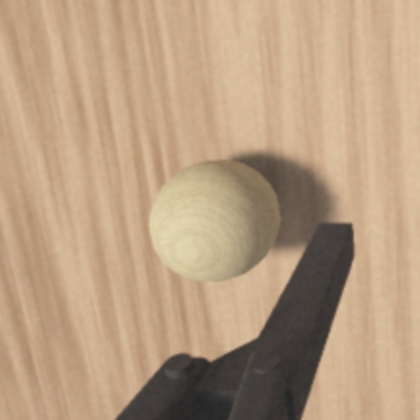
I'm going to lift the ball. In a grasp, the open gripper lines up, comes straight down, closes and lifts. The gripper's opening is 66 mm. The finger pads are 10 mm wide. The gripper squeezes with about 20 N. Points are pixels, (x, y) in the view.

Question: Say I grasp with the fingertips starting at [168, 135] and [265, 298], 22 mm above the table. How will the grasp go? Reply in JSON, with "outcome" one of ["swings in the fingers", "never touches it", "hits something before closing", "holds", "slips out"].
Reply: {"outcome": "holds"}
